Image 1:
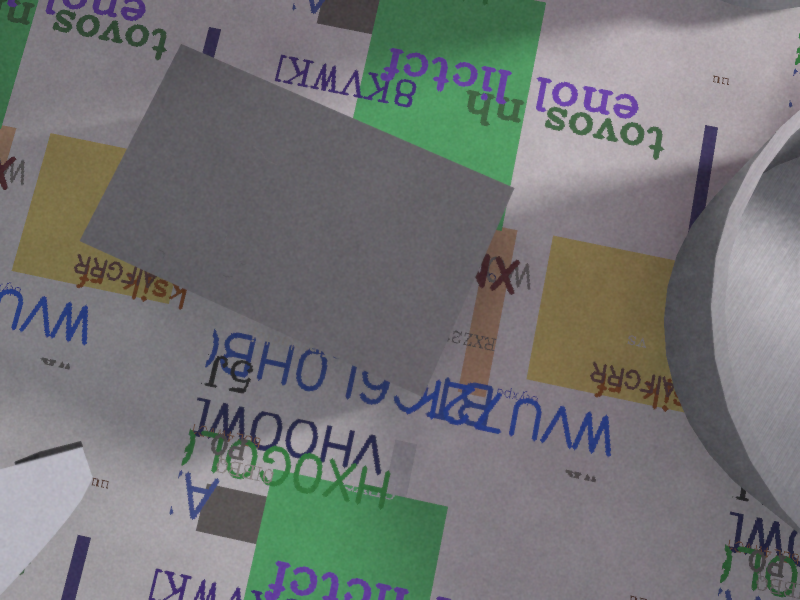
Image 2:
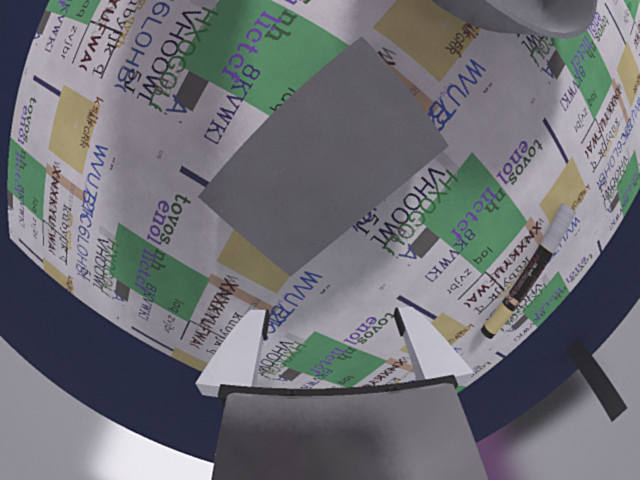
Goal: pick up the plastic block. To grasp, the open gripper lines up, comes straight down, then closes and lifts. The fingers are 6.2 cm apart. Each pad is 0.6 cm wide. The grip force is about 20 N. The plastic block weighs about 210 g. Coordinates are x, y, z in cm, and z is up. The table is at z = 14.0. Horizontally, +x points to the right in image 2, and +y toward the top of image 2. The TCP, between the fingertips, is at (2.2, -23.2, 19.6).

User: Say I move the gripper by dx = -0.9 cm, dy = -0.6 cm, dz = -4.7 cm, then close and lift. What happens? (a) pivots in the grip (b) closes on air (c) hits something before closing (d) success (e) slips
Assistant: b
